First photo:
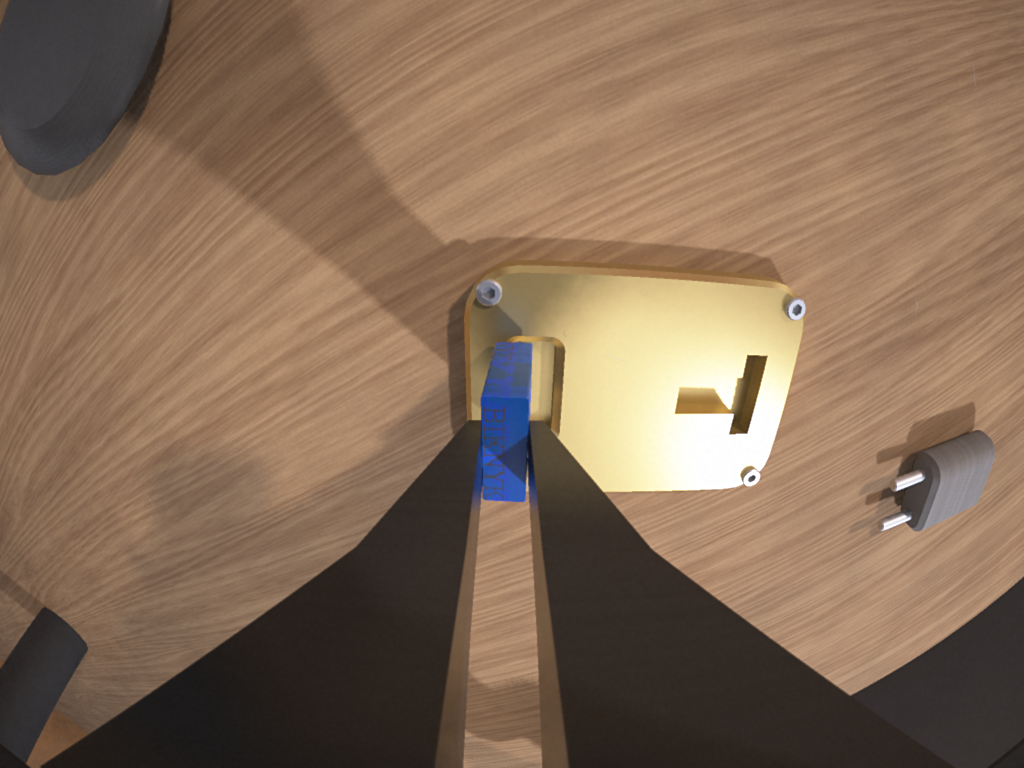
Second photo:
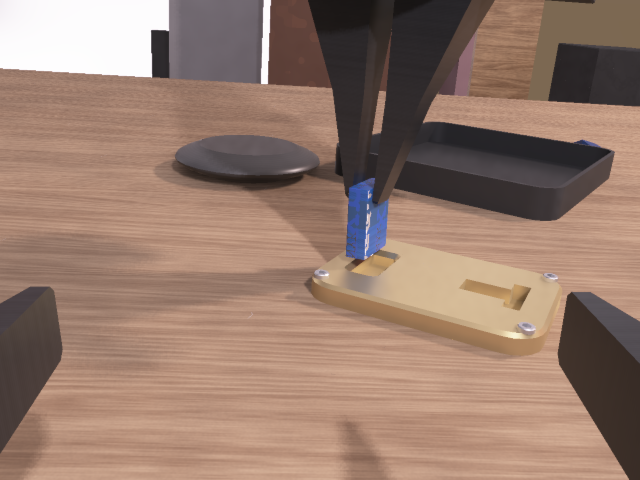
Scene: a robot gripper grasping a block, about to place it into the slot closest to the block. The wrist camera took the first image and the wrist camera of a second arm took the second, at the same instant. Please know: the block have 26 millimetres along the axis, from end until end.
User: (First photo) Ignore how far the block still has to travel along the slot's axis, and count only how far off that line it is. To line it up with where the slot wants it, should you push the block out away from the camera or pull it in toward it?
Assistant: Push out

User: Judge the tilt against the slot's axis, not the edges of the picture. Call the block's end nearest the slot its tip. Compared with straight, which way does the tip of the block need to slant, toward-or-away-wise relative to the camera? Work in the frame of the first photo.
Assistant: Toward the camera

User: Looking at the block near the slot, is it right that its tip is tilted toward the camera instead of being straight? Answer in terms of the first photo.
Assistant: No

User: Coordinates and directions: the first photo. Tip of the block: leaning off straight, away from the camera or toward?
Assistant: Away

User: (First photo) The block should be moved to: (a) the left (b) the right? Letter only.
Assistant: b

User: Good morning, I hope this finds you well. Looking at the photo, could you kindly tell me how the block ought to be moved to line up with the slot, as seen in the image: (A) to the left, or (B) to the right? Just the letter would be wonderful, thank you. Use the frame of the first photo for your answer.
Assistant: B

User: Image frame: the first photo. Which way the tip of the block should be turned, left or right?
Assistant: It should be turned to the left.

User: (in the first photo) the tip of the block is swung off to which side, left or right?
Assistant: right

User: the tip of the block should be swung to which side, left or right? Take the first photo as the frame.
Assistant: left
